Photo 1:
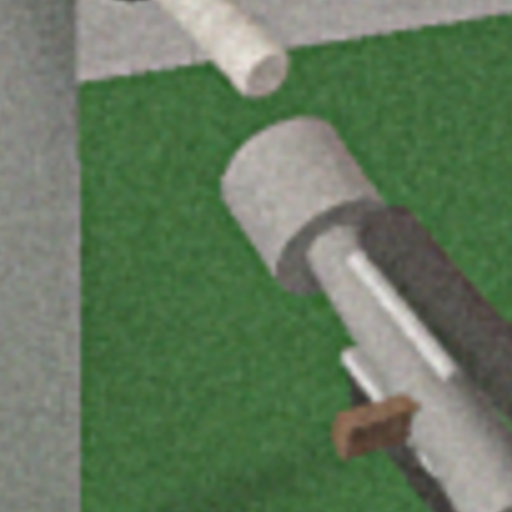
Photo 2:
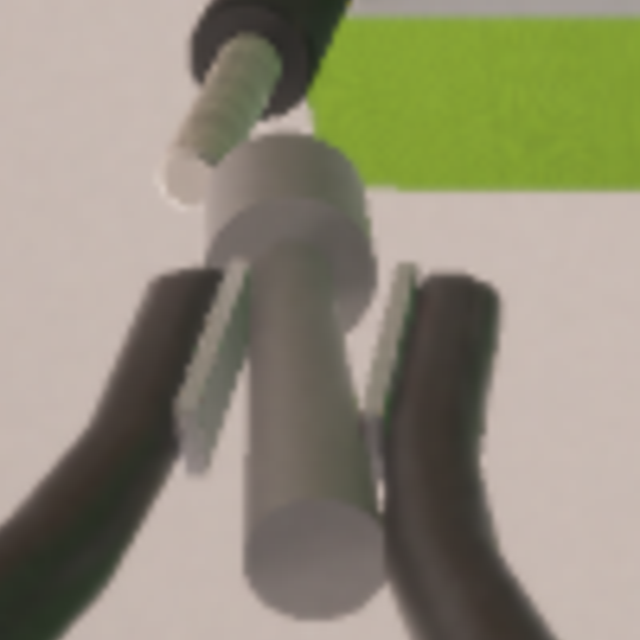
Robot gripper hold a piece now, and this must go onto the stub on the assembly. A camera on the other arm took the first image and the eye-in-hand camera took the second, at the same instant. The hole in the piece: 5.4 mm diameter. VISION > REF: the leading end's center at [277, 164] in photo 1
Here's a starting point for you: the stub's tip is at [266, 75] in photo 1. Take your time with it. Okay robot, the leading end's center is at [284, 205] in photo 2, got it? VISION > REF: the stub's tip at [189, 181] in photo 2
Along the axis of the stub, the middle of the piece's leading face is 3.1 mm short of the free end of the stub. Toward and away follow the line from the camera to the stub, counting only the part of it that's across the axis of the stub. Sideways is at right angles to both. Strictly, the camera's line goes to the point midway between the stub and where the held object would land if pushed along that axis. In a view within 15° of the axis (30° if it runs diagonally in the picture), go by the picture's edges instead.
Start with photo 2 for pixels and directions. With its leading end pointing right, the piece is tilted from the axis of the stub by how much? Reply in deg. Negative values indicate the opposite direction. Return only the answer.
-11

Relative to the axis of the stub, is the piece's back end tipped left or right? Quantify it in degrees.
right, 11°
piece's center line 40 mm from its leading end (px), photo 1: [501, 496]
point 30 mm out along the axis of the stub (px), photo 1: [445, 259]
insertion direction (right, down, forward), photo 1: [-0.41, -0.62, 0.67]
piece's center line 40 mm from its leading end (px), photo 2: [313, 527]
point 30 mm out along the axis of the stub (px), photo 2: [83, 394]
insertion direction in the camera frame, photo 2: [0.00, -0.32, 0.95]
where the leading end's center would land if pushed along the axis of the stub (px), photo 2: [292, 186]
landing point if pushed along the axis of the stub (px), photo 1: [260, 146]

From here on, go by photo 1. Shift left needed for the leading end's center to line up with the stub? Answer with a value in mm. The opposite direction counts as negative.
-5
